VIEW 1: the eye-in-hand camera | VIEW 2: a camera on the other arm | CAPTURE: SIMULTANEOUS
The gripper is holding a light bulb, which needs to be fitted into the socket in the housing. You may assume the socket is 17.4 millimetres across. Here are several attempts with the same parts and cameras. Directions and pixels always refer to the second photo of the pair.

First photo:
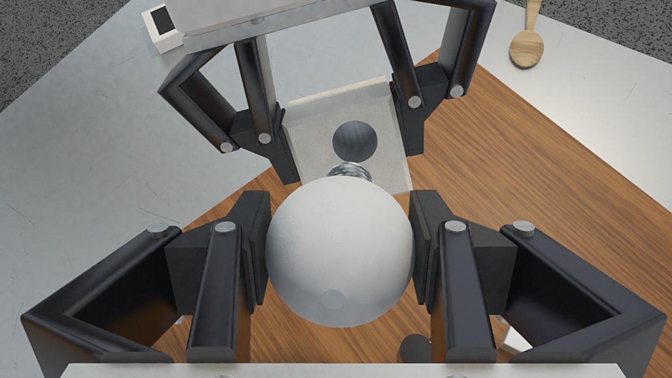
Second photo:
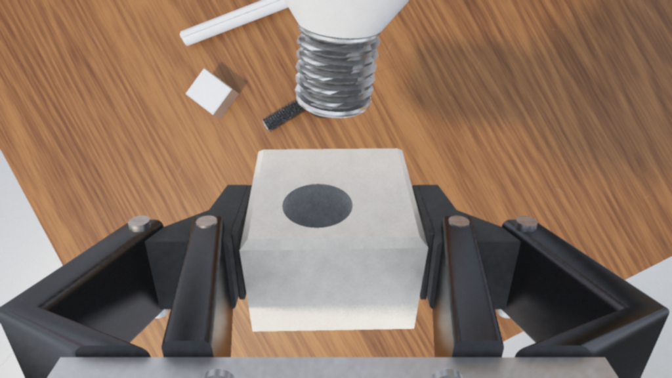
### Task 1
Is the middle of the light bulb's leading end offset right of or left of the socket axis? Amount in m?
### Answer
0.0038 m right
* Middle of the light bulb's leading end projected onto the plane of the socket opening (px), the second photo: (332, 195)
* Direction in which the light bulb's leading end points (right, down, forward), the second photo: [-0.08, 0.78, 0.62]
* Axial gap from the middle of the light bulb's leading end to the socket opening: 0.0262 m

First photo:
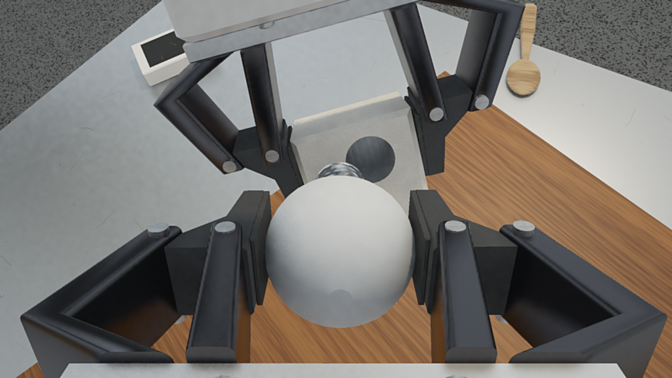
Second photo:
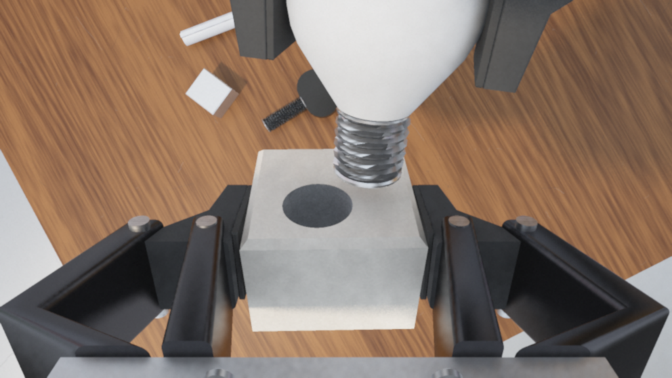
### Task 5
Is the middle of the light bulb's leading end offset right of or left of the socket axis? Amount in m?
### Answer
0.0119 m right
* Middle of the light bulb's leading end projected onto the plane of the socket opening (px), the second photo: (365, 198)
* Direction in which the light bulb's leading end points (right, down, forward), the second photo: [-0.06, 0.84, 0.55]
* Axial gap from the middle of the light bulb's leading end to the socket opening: 0.0083 m

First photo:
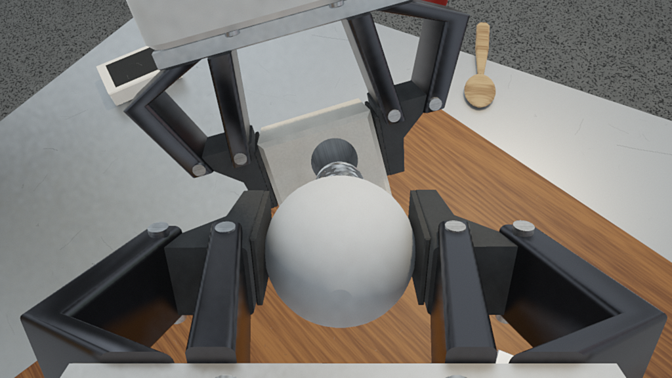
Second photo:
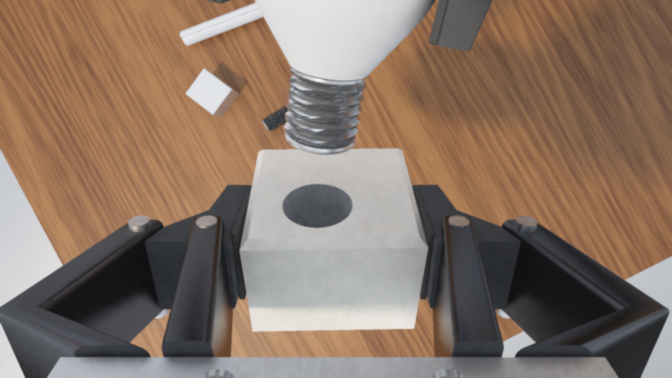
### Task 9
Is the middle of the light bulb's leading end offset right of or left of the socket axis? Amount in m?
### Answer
0.0008 m right
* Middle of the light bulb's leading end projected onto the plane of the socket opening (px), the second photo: (320, 197)
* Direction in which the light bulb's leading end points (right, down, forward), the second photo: [-0.14, 0.84, 0.52]
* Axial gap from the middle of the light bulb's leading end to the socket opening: 0.0169 m

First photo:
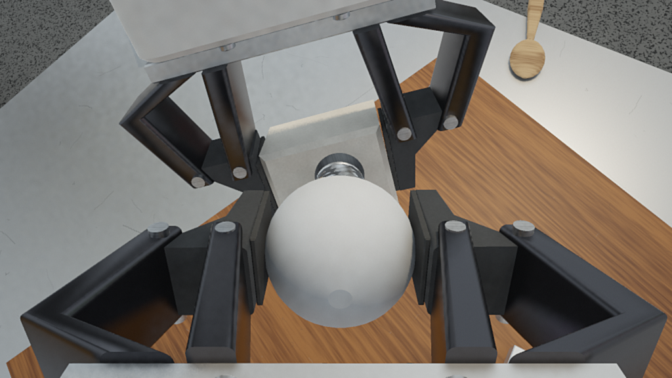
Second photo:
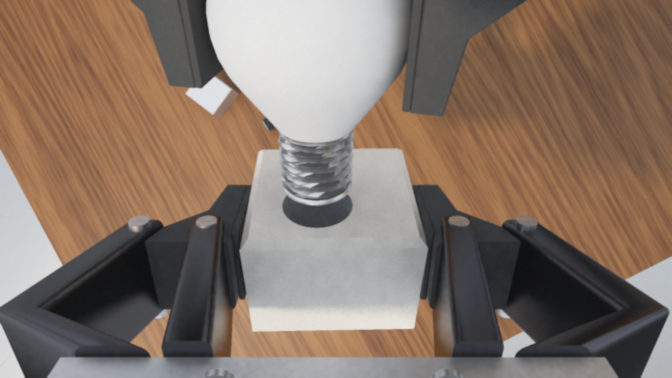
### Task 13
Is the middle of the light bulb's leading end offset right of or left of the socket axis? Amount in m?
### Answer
0.0000 m
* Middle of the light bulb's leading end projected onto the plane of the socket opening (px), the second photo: (317, 204)
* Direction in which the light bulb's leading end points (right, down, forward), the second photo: [0.00, 0.80, 0.61]
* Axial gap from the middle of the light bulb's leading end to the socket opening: 0.0059 m
